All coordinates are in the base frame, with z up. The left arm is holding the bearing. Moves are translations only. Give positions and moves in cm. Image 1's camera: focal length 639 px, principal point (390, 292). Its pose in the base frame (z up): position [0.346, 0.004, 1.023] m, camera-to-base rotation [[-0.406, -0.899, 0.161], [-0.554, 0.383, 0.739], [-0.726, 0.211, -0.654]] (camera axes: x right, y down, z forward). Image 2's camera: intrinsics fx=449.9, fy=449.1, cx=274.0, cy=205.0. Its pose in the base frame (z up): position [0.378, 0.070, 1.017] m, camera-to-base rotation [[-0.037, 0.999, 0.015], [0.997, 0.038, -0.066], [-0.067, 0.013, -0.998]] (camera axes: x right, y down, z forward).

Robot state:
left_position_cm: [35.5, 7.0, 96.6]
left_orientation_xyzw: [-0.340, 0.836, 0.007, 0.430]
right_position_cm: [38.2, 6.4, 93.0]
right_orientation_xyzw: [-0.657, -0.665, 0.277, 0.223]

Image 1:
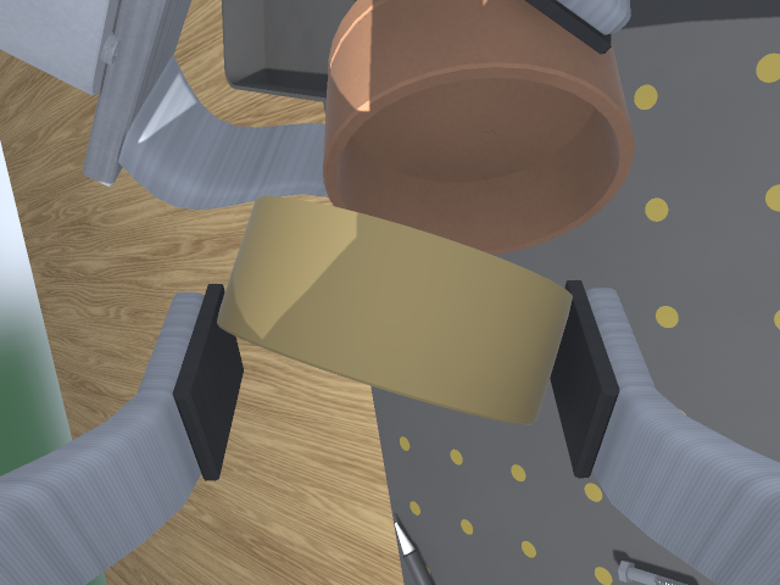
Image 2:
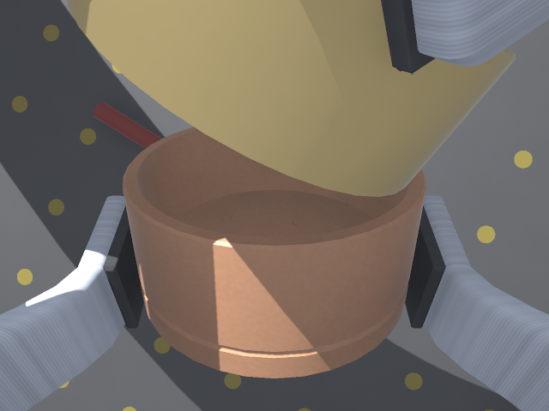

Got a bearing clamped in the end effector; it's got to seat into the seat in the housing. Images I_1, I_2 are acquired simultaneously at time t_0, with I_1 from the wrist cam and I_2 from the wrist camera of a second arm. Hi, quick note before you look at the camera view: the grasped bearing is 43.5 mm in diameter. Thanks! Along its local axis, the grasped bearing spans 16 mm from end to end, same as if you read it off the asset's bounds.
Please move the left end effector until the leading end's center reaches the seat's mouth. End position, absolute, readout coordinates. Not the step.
[36.4, 7.1, 94.6]
